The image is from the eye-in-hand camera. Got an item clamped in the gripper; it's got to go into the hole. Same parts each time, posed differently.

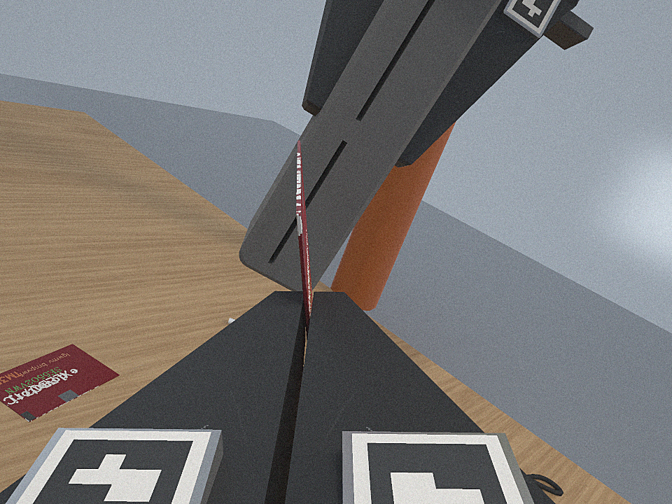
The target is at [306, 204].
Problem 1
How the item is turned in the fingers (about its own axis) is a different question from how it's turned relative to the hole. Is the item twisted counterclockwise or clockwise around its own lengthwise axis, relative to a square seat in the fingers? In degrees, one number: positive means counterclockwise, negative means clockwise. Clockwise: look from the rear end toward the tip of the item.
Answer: +4.0

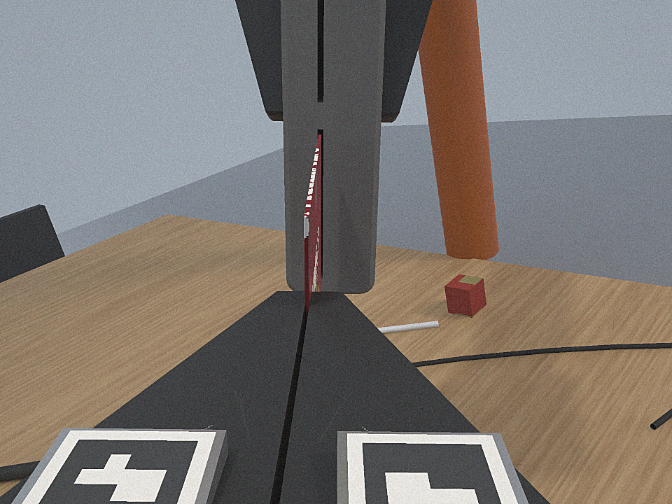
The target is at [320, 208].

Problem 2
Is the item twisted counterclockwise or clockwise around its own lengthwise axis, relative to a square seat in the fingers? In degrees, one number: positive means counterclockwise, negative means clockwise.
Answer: 0.0

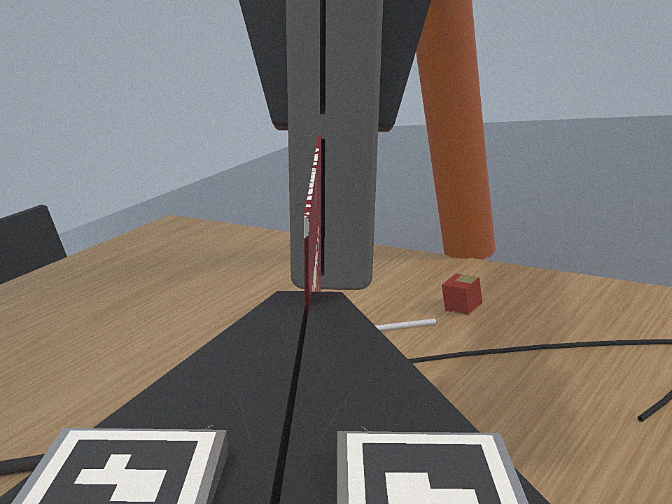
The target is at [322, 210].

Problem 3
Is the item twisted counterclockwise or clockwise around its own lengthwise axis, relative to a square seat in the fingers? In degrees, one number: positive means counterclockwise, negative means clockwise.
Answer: 0.0

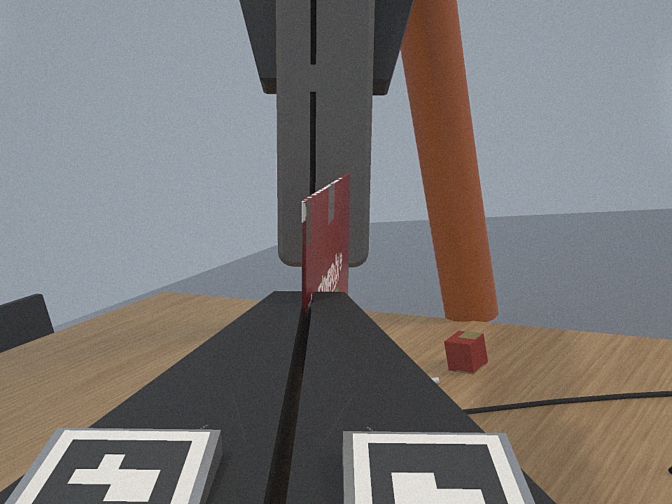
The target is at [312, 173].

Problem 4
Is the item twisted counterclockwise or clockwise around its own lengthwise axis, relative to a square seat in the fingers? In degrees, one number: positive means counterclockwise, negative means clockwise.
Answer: 0.0

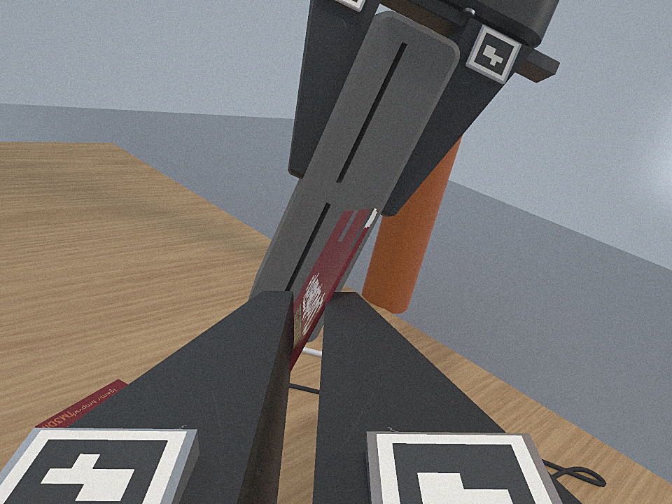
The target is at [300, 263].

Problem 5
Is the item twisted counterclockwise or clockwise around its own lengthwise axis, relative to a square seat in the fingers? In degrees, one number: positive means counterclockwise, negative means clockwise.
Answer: -27.8
